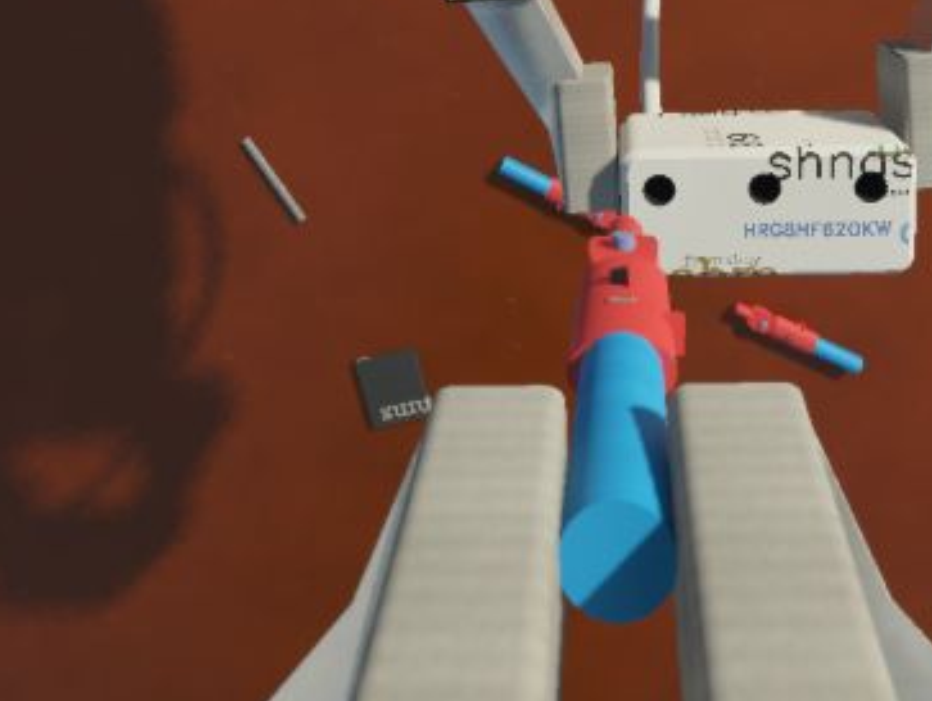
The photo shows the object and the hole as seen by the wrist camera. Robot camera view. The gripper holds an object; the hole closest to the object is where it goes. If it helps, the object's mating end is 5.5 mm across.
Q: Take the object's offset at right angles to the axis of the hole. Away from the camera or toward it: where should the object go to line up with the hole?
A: Away from it

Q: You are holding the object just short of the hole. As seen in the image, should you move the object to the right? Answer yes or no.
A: Yes

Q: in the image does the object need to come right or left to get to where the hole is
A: right

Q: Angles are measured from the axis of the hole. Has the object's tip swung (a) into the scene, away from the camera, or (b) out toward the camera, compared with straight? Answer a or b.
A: a
